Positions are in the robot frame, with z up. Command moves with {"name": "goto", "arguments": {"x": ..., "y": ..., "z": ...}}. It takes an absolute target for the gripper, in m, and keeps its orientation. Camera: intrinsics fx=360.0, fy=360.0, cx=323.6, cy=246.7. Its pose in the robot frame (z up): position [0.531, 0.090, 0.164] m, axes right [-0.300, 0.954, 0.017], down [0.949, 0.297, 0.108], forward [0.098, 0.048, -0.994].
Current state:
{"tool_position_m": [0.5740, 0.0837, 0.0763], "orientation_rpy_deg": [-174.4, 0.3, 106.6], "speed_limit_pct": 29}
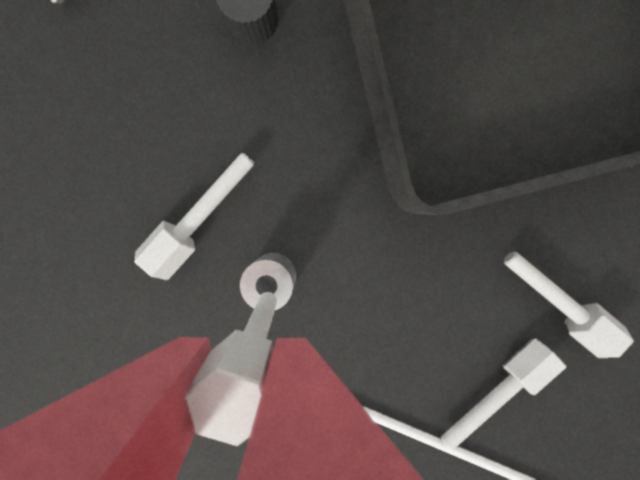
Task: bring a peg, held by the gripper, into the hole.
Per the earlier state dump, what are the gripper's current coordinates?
[0.5740, 0.0837, 0.0763]
